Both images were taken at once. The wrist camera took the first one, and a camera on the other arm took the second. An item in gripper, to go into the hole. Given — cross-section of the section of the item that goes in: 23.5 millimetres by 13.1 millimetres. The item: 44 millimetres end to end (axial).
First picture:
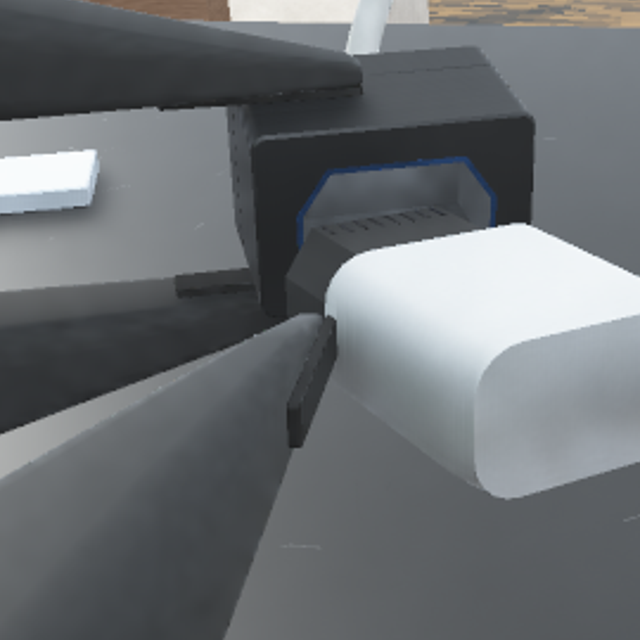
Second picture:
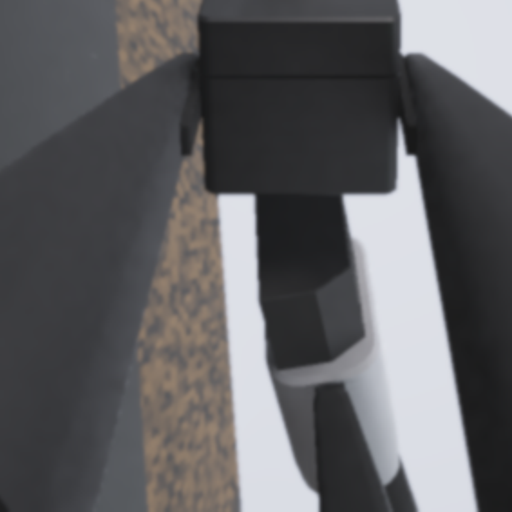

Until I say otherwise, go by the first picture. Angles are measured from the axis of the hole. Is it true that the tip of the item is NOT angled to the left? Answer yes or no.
no

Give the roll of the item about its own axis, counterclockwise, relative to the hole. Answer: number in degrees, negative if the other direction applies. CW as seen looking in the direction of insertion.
-3.0

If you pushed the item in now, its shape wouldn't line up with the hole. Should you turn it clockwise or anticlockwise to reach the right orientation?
Turn it anticlockwise.

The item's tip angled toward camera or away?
away

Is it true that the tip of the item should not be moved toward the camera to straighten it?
No

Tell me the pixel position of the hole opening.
[398, 217]

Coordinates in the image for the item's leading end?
[376, 269]

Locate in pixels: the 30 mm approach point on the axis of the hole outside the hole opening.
[461, 340]

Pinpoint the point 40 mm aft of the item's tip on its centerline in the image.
[569, 384]

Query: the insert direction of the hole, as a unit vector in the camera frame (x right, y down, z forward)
[-0.30, -0.52, 0.80]

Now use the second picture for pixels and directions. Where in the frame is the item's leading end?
[300, 230]

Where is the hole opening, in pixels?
[302, 138]

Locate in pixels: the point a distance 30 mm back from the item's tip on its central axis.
[332, 364]

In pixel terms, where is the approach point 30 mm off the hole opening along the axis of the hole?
[303, 318]

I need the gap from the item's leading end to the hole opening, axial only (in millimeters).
11.9 mm

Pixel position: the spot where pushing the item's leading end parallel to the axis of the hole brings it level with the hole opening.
[300, 154]

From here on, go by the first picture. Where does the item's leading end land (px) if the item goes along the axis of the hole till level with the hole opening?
[355, 223]
